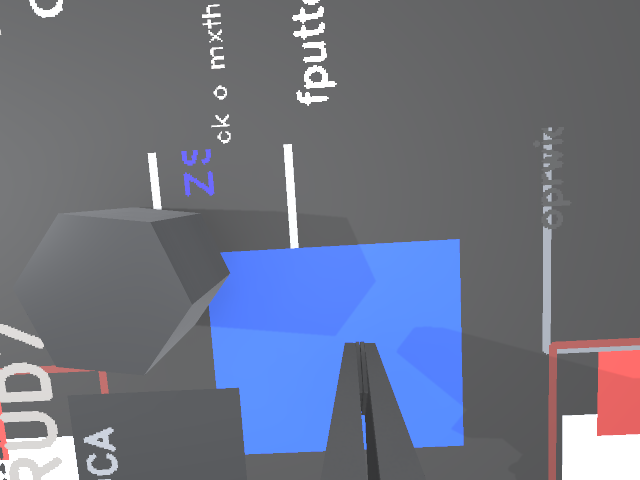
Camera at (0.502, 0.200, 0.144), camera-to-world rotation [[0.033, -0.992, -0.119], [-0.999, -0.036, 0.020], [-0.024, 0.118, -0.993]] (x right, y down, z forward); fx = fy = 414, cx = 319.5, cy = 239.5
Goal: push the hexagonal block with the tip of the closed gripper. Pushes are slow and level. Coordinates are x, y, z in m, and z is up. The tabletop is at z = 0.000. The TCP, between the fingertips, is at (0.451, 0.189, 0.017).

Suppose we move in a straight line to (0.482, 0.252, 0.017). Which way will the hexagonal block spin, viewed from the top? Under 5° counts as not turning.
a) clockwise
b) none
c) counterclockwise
c

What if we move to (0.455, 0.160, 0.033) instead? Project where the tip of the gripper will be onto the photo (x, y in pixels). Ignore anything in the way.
(468, 364)
